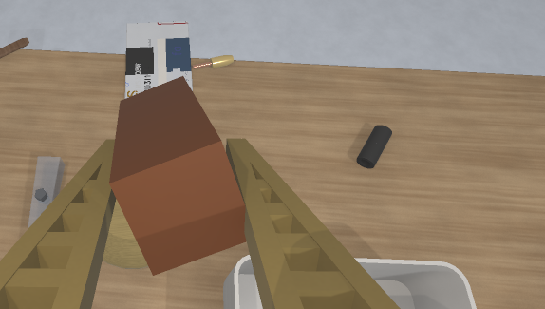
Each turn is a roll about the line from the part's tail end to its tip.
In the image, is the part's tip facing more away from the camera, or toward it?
away
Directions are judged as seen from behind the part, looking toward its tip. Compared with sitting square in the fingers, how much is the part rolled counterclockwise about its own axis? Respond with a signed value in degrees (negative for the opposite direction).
20
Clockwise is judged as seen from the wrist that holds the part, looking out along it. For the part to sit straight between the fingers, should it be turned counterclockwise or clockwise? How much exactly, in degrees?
20° clockwise
